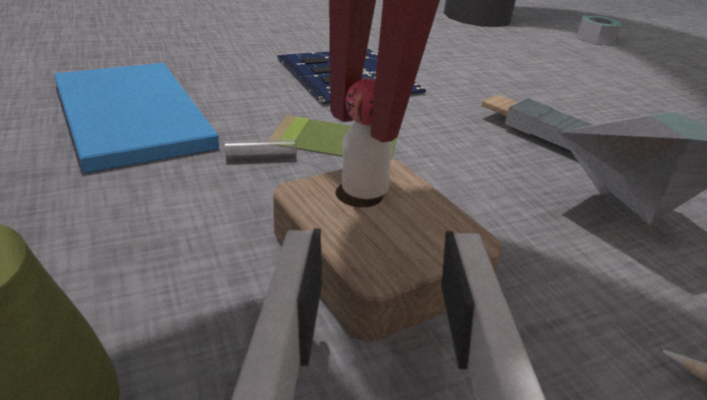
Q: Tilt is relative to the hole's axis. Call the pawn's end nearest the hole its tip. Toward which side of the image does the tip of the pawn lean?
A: Right
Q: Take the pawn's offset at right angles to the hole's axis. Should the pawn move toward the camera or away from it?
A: toward
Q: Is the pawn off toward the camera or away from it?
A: away
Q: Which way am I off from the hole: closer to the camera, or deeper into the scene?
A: Deeper into the scene.
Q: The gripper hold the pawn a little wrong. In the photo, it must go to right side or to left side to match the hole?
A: Left side
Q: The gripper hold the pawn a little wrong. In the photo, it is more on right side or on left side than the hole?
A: Right side
